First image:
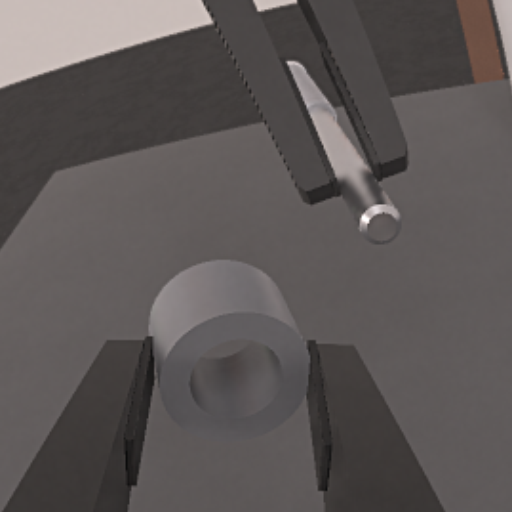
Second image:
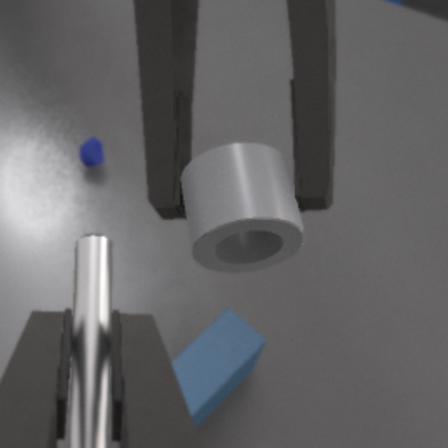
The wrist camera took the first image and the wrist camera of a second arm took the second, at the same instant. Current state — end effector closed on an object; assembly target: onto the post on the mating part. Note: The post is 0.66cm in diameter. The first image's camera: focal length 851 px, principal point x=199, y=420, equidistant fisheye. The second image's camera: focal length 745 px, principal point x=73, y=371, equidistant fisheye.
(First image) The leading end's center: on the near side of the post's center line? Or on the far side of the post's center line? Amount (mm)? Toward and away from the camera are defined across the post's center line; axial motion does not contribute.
6.8 mm to the far side
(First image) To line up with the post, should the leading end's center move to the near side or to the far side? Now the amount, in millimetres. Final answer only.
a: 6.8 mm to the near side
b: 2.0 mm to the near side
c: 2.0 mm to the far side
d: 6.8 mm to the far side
a
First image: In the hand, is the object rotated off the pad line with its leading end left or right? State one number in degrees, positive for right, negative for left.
-10
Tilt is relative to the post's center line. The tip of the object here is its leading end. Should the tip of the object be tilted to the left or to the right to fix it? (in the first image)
The tip should be tilted to the right.
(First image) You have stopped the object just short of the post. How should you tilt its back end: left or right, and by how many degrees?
Left, 6°
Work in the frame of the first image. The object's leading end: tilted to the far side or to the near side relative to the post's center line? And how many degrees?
5° to the near side
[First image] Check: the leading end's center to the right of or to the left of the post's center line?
left
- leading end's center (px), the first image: x=217, y=322
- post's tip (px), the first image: x=382, y=226
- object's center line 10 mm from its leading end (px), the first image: x=228, y=356
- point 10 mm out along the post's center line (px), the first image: x=397, y=252
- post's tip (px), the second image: x=94, y=238
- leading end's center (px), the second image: x=248, y=247
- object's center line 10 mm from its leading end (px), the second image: x=240, y=202
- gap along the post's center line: 1.5 mm
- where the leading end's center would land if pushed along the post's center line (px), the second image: x=249, y=255
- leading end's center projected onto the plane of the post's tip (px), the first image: x=217, y=317
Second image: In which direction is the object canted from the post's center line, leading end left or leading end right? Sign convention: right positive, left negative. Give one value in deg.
6
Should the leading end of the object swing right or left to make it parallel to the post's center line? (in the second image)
left
